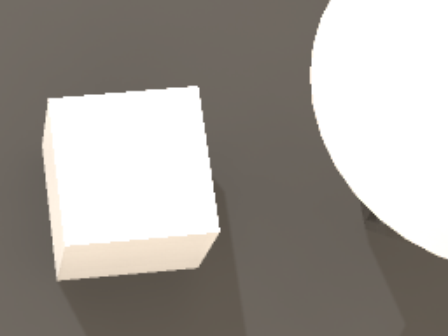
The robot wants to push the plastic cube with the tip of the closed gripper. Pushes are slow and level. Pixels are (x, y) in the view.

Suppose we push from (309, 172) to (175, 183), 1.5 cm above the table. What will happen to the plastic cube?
It slides along with almost no turn.
